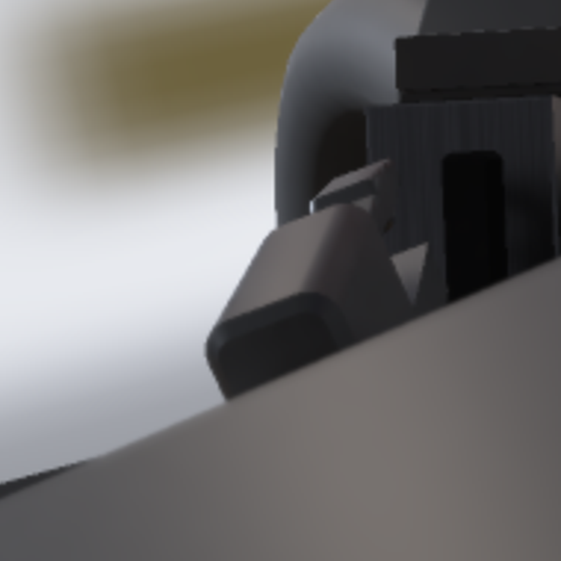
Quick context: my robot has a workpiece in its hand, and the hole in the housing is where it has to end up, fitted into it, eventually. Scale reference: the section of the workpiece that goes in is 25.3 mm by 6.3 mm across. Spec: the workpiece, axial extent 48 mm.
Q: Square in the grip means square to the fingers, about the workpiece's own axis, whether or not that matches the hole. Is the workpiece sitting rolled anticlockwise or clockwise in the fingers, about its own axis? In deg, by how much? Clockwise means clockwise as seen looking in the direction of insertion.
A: Clockwise, 3 deg

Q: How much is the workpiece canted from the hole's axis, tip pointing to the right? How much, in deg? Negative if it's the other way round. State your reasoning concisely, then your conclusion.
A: Tip at x=407, y=276
10 mm back along its center line: x=398, y=312
If it were straight, that would be at x=379, y=282
The difference has a component of 18.3 px to the right
At about 10.97 px/mm, that's 18.3 / 10.97 = 1.7 mm
Its tail end leans asin(1.7 / 10) = 10° that way, so its tip points to the left
Answer: -10

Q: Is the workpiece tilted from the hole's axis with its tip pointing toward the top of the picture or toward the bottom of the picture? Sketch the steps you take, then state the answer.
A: Tip at x=407, y=276
10 mm back along its center line: x=398, y=312
If it were straight, that would be at x=379, y=282
The difference has a component of 30.1 px toward the bottom of the picture
At about 11.26 px/mm, that's 30.1 / 11.26 = 2.7 mm
Its tail end leans asin(2.7 / 10) = 16° that way, so its tip points toward the top of the picture
Answer: Up

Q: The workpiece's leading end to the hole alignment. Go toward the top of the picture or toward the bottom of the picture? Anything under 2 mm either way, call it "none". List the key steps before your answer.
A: Tip at x=407, y=276, hole at x=476, y=264
Gap along the axis ≈ 31.6 mm
Pushed straight in, it lands at x=476, y=262
Its miss has a component of 2.2 px toward the top of the picture
Scale that way ≈ 8.64 px/mm
Offset = 2.2 / 8.64 = 0.3 mm
Answer: none

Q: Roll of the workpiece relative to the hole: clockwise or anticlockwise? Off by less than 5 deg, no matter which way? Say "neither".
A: Anticlockwise

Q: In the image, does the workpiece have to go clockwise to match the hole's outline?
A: Yes.

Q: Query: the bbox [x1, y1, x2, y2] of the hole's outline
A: [440, 149, 513, 379]

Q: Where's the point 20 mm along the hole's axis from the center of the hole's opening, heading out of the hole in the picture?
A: x=436, y=273

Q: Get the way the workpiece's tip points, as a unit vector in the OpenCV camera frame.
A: [-0.05, -0.25, 0.97]

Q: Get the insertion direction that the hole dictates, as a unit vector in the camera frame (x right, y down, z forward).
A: [0.12, 0.01, 0.99]

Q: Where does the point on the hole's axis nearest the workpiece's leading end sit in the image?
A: x=407, y=279
